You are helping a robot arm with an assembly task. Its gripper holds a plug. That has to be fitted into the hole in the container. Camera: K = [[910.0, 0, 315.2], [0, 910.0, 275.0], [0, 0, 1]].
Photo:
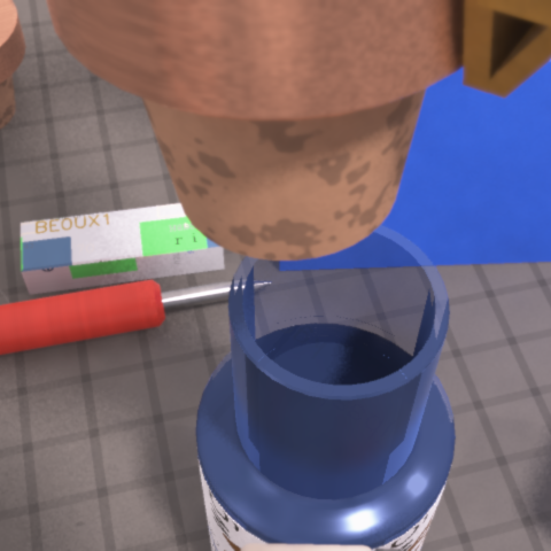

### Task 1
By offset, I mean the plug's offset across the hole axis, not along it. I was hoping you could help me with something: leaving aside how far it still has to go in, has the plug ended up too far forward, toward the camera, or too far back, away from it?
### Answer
forward

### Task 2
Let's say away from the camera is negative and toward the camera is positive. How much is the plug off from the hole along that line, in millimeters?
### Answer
+14 mm

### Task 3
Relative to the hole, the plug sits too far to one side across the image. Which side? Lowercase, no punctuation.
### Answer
left

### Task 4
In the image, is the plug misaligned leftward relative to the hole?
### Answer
Yes

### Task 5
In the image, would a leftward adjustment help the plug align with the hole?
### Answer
No

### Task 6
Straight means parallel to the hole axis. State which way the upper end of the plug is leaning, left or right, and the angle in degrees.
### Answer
Left, 3 degrees

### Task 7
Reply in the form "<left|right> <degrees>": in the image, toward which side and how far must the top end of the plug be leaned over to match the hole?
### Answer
right 3

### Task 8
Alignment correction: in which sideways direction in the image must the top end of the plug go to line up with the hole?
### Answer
Right

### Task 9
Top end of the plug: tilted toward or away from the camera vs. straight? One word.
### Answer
away

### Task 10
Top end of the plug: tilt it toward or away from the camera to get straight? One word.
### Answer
toward
